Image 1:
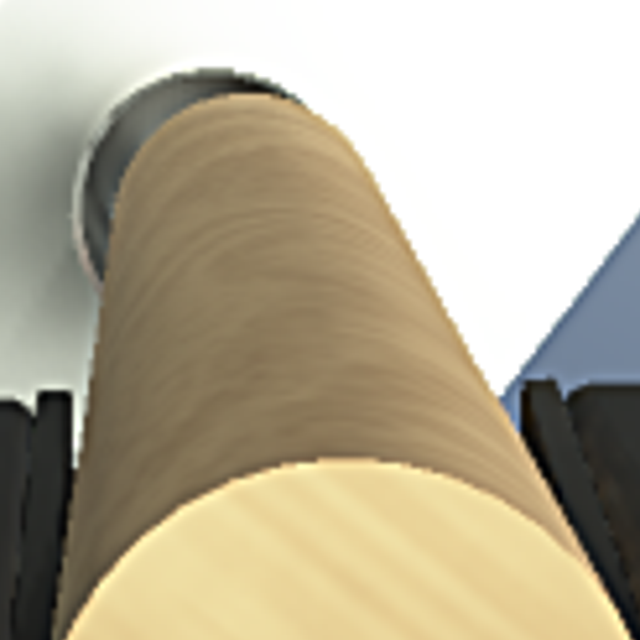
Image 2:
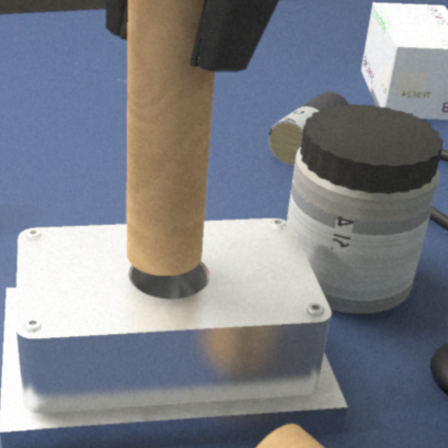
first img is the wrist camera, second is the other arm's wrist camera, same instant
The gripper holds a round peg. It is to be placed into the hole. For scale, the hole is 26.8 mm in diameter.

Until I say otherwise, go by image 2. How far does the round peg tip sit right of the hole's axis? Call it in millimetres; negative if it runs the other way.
-2.0
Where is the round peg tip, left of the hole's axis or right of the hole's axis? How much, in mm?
left, 2.0 mm
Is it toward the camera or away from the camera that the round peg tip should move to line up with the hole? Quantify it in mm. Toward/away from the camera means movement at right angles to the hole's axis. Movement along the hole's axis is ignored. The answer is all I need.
toward, 2.6 mm
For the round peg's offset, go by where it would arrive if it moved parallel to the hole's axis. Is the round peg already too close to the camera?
No
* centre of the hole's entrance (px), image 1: (214, 211)
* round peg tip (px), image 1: (249, 231)
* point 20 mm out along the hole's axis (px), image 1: (219, 257)
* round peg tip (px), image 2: (164, 253)
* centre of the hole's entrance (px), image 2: (169, 274)
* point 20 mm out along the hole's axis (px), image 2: (171, 225)
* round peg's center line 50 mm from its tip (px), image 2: (169, 121)
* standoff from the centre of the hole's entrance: 6.8 mm
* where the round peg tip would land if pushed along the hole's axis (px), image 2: (163, 269)
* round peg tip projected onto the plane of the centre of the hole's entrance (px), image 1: (246, 216)
